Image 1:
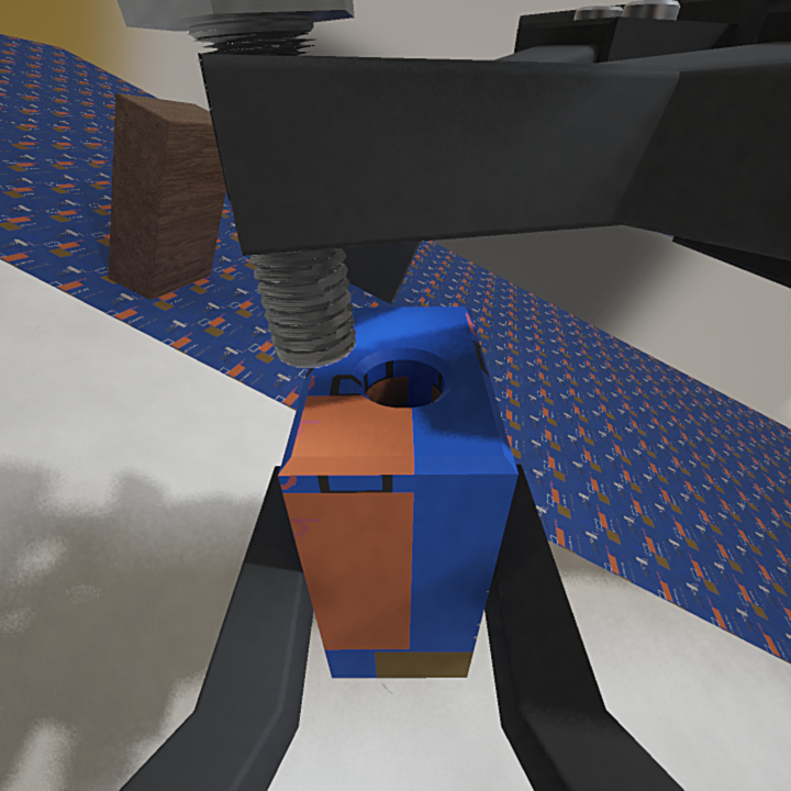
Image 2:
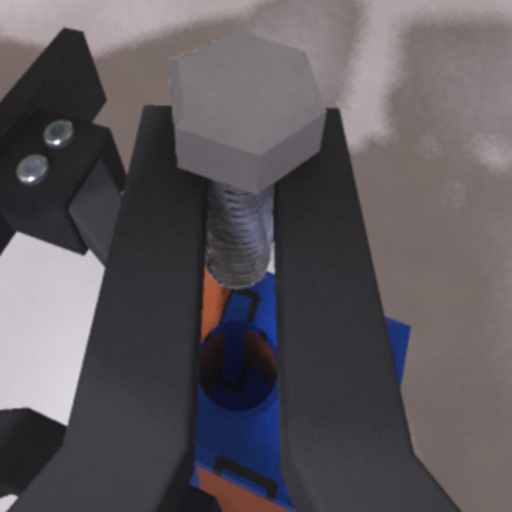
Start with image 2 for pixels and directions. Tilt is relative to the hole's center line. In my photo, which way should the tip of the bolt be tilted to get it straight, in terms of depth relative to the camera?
Away from the camera

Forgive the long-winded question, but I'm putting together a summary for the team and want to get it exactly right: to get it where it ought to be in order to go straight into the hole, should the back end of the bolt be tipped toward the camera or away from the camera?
Toward

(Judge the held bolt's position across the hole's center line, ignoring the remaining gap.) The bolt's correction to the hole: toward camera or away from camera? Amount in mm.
Toward camera, 9.1 mm.

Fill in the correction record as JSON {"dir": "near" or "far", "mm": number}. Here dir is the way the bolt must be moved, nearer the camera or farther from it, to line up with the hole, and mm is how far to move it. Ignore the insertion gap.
{"dir": "near", "mm": 9.1}

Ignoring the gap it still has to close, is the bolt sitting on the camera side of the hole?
No
